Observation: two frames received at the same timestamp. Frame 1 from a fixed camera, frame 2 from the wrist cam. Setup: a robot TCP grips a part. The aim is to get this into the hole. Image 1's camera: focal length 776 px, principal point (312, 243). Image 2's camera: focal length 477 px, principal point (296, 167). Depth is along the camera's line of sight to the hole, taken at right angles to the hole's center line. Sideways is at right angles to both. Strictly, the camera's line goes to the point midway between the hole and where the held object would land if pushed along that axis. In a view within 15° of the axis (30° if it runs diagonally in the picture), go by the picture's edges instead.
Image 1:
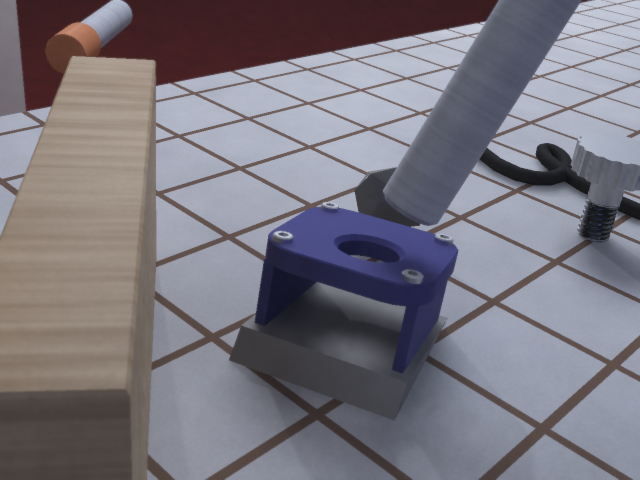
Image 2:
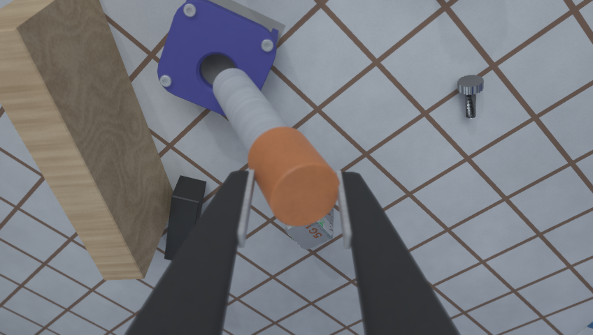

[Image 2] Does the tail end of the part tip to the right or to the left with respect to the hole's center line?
Right
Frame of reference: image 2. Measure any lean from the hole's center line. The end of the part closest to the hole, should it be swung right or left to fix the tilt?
It should be swung right.
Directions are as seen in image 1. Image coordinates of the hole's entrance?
(369, 247)
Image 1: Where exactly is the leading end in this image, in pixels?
(407, 210)
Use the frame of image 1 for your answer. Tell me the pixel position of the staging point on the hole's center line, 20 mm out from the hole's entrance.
(384, 175)
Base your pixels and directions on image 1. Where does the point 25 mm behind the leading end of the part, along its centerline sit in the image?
(460, 127)
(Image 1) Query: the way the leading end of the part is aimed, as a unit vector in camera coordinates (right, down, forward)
[-0.49, 0.82, 0.30]
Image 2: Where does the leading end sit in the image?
(231, 86)
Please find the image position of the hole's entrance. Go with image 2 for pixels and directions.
(217, 73)
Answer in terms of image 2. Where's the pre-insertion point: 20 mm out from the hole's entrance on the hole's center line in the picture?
(210, 88)
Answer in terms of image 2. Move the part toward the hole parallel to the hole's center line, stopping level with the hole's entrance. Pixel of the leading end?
(234, 76)
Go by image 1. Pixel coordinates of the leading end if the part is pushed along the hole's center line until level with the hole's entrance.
(398, 253)
